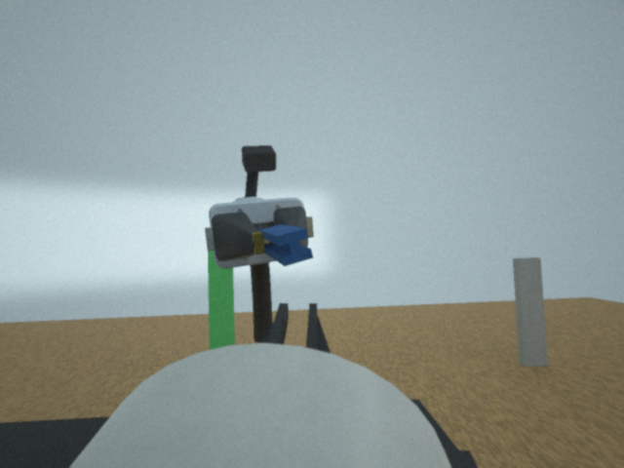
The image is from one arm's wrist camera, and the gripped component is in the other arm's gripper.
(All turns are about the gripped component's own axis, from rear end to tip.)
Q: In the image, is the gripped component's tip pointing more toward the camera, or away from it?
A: toward
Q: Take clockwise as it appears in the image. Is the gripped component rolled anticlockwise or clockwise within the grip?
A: anticlockwise
